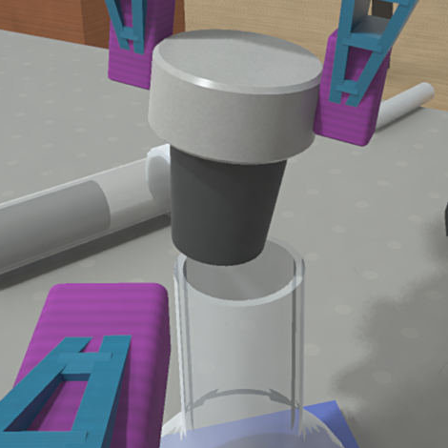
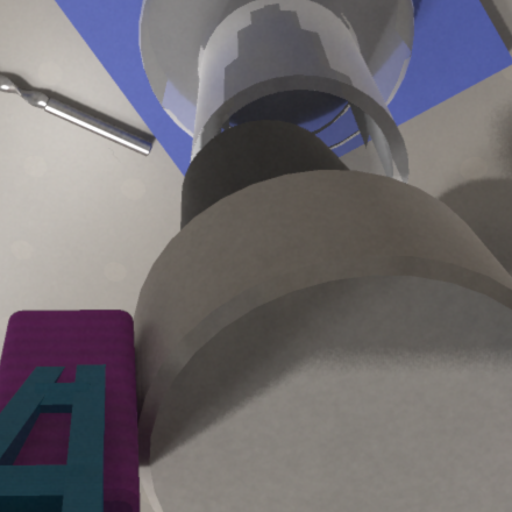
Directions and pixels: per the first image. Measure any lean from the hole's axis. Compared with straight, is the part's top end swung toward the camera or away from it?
The top end is swung toward the camera.

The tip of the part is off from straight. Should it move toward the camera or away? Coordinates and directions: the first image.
toward

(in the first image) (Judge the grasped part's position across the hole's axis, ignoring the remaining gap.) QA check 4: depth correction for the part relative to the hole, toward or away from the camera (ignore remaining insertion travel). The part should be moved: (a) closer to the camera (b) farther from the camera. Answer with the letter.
a

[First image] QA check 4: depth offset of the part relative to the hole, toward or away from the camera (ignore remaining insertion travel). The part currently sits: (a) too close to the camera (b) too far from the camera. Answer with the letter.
b

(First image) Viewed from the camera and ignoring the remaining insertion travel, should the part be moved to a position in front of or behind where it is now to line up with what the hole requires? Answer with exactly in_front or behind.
in_front

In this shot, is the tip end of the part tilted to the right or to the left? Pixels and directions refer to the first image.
It's tilted to the left.

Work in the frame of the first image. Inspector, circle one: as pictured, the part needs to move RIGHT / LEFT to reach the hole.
Right

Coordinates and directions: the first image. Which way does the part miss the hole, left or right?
left
